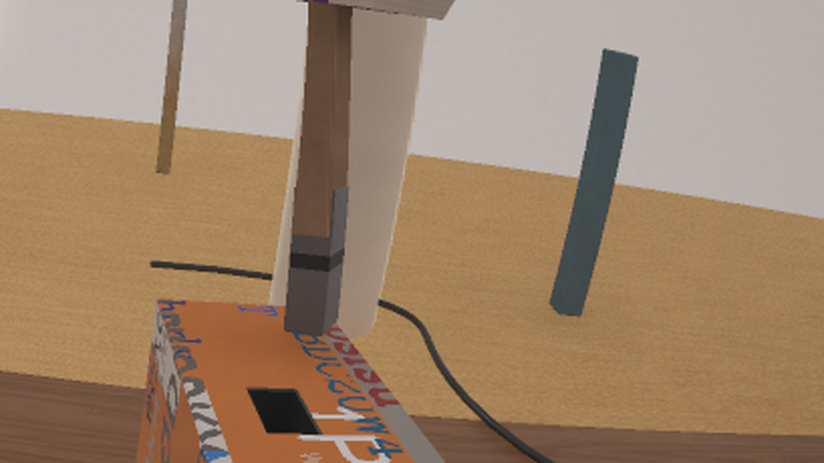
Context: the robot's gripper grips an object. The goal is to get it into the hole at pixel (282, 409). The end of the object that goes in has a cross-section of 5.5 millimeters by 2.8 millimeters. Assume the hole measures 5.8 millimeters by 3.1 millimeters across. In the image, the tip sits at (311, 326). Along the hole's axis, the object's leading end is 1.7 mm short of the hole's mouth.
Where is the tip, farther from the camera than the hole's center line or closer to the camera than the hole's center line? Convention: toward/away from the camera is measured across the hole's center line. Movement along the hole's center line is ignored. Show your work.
Tip at (311, 326), hole at (282, 409)
Gap along the axis ≈ 1.7 mm
Pushed straight in, it lands at (307, 348)
Its miss has a component of 64.6 px farther from the camera
Scale that way ≈ 5.98 px/mm
Offset = 64.6 / 5.98 = 10.8 mm
Answer: farther
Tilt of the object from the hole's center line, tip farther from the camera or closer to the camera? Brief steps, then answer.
If it were straight, the object would be seen about 70° from end-on
It's seen about 78° from end-on
Its rear end leans 78 - 70 = 8° farther from the camera, so its tip points closer to the camera
Answer: closer
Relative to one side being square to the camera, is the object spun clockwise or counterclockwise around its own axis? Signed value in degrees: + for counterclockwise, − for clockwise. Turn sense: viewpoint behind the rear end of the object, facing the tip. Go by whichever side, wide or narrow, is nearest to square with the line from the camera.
-11
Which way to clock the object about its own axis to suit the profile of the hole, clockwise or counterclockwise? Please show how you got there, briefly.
Across its tip, its midline runs from (292, 323) to (330, 329)
Matched to the hole, that would run from (292, 326) to (329, 326)
So it's rolled about 29° clockwise
Answer: counterclockwise
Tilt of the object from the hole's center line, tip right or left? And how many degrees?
right, 4°
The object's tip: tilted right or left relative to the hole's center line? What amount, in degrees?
right, 4°
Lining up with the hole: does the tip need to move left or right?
left
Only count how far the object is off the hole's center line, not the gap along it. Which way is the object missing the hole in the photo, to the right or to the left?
It's missing it to the right.
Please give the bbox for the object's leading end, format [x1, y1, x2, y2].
[283, 316, 337, 337]
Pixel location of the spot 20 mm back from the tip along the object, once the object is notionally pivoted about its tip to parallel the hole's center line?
(352, 39)
